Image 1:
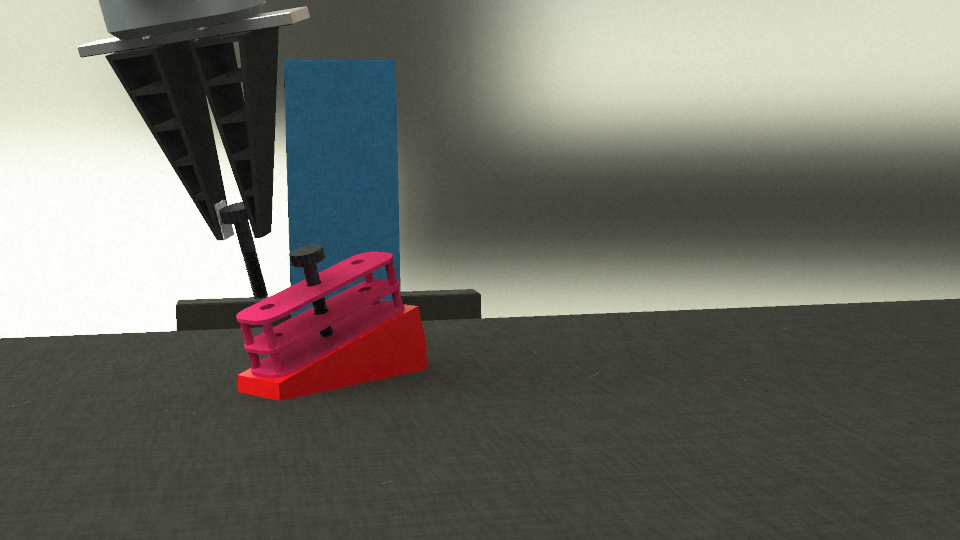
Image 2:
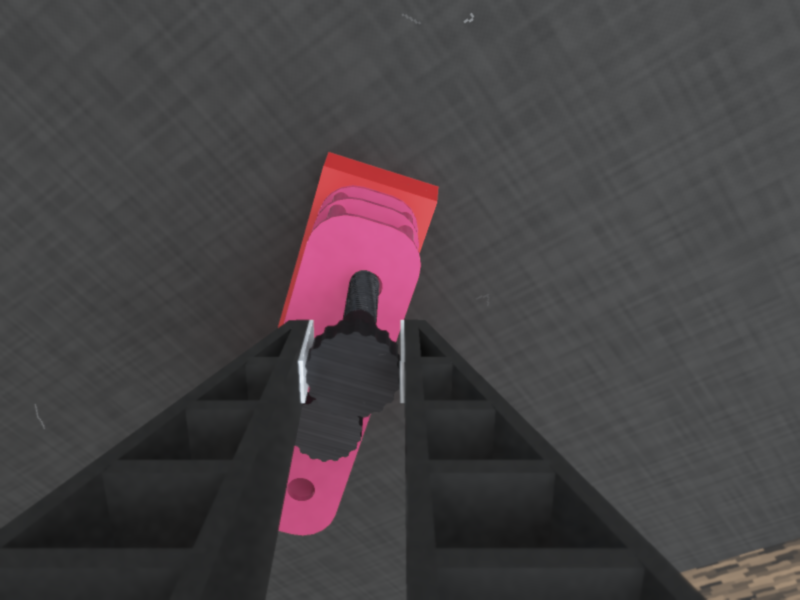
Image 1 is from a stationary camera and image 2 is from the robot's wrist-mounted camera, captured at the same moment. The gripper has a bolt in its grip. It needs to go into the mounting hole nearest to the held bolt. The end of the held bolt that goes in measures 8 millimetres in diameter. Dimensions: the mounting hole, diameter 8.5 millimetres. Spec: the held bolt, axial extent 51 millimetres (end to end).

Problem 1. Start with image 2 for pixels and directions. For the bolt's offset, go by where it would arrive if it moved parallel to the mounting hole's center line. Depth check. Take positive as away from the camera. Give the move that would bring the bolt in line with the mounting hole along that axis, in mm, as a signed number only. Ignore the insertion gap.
+3.4
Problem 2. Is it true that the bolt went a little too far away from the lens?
No
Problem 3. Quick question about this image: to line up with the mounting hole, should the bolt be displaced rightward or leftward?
It should be displaced rightward.
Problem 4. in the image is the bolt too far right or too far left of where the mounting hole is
too far left
